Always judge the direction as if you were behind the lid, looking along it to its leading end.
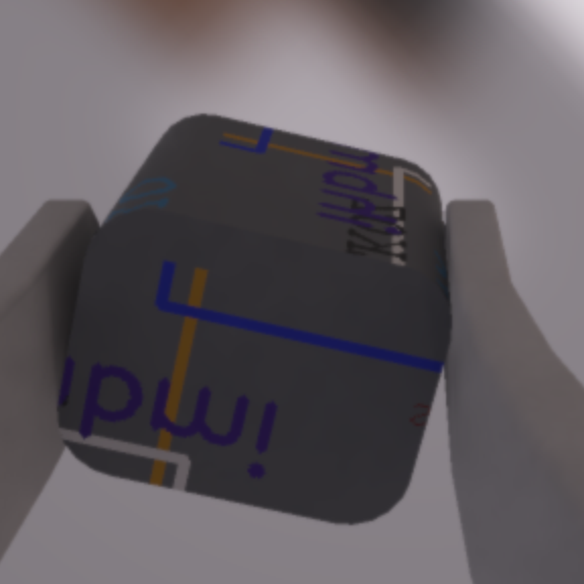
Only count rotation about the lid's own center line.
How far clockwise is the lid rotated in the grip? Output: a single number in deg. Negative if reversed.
13.9
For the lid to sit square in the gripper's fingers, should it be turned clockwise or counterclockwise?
Counterclockwise
